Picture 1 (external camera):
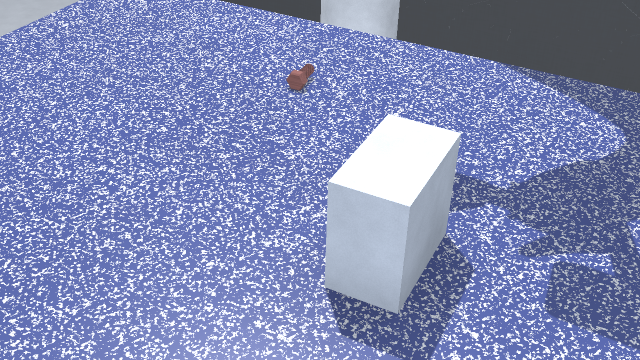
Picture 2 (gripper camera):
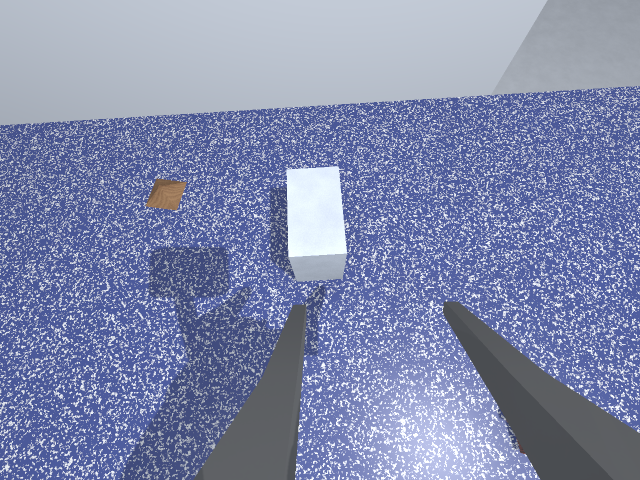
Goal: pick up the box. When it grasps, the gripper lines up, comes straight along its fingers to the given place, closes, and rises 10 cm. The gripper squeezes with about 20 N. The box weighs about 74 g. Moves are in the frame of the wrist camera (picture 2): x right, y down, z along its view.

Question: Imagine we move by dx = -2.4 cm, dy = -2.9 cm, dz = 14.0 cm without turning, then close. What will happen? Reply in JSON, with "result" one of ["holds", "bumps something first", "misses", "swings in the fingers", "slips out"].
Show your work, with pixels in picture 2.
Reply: Open fingertips: (286, 242) and (354, 241)
Their height above the table: 5.2 cm
Way in: clear.
The fingers overlap it by 3.3 cm from their tips.
Width at the pads: 4.7 cm
Once gripped, the pads press on it head-on.
Weight: about 74 g
Center of mass: (316, 227)
The pads can hold that.
Answer: {"result": "holds"}

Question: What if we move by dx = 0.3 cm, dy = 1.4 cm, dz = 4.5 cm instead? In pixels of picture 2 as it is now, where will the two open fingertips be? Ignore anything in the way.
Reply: (314, 316) and (417, 314)

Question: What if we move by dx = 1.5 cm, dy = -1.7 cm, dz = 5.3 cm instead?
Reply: (334, 263) and (434, 261)
